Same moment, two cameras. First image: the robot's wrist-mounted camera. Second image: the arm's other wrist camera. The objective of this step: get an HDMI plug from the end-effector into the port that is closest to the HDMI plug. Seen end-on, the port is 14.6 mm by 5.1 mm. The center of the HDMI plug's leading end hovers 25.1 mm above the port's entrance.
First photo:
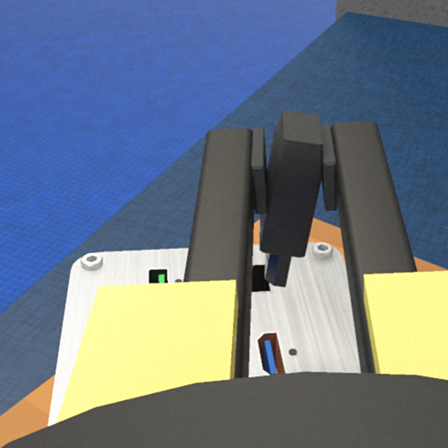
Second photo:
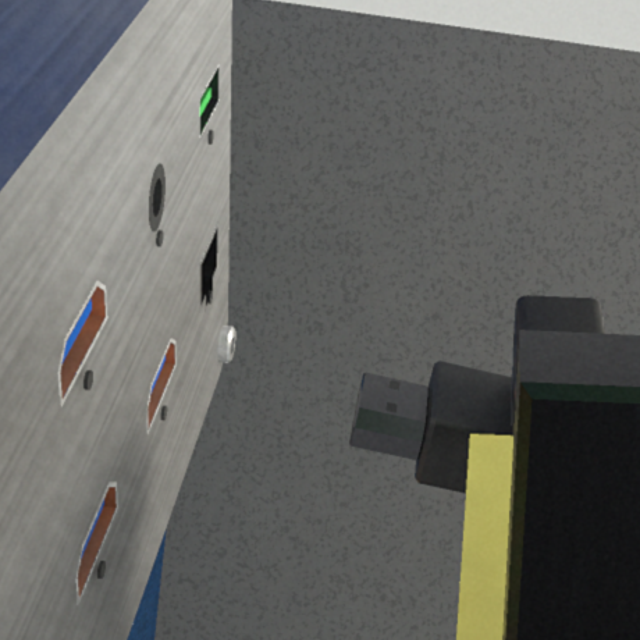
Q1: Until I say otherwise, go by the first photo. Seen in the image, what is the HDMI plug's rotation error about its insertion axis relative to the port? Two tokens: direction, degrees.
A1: clockwise 8

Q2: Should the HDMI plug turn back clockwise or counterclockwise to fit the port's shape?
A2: counterclockwise

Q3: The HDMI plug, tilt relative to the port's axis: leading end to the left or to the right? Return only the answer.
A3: Left

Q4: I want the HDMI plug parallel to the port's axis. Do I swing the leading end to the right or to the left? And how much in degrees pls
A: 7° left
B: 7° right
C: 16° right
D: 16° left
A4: B

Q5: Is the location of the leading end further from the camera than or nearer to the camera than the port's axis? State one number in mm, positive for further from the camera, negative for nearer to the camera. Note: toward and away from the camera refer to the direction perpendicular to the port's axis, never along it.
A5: -0.1

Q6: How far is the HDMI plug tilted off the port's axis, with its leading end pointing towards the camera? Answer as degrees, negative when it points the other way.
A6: 1

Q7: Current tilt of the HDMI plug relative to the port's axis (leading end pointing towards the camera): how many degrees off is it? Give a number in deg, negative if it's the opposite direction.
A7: 1
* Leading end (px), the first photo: (274,267)
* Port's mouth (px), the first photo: (270,354)
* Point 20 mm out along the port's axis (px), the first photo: (273,285)
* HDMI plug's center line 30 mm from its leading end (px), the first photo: (297,148)
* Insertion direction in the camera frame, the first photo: [-0.03, 0.90, 0.44]
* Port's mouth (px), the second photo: (161,379)
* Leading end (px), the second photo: (356,403)
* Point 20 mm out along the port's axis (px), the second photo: (317,398)
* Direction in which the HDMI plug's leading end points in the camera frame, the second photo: [-0.97, -0.22, -0.12]
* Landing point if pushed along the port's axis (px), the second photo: (161,380)
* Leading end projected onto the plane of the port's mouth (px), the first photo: (270,354)
